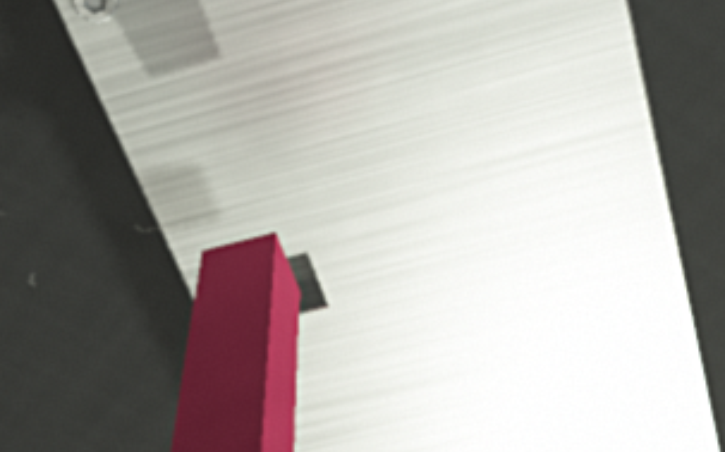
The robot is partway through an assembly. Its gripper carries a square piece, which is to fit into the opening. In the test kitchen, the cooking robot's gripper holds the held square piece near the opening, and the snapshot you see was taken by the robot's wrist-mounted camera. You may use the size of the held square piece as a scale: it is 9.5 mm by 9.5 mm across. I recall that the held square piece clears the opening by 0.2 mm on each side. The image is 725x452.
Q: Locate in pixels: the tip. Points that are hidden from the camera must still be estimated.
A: (251, 268)

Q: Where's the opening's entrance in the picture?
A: (284, 288)

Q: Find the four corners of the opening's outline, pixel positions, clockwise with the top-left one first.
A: (239, 270), (306, 253), (327, 306), (262, 322)

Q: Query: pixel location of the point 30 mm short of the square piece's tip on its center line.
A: (235, 445)

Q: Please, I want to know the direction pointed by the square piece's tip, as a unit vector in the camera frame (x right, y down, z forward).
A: [-0.02, -0.51, 0.86]

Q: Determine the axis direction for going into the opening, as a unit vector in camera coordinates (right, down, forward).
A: [-0.02, -0.51, 0.86]

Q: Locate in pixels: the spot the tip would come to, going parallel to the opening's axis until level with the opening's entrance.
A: (258, 190)

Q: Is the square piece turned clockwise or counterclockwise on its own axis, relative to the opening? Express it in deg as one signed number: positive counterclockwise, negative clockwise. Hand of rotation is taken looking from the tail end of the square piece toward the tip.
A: -0.4

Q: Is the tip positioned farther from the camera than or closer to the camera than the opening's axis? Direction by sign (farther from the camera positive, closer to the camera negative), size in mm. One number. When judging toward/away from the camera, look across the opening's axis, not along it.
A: -16.3
